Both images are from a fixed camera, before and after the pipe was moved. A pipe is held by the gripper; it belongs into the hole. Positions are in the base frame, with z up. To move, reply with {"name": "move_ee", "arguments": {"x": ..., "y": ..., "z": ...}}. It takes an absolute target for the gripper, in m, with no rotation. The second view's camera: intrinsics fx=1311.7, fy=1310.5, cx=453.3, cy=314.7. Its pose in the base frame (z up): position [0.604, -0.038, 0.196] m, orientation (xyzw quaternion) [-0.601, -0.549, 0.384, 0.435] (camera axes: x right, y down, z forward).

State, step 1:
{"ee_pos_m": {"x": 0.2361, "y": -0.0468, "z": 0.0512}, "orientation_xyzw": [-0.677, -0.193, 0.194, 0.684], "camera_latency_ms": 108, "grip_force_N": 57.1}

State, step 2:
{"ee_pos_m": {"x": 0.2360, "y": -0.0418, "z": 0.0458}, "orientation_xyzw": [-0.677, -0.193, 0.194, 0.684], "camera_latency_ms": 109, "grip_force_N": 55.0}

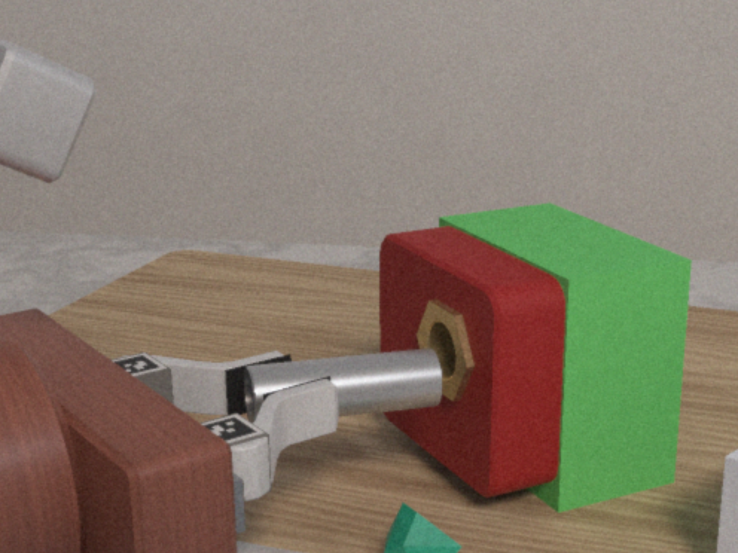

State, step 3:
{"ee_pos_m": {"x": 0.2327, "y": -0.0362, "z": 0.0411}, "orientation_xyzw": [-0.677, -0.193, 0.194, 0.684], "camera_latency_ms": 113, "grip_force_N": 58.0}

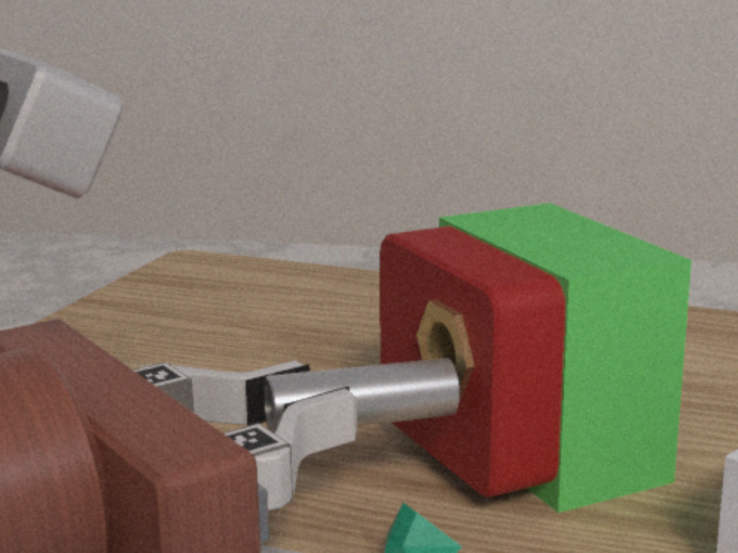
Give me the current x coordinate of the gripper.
0.2327 m

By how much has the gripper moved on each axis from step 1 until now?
{"x": -0.0034, "y": 0.0106, "z": -0.0101}
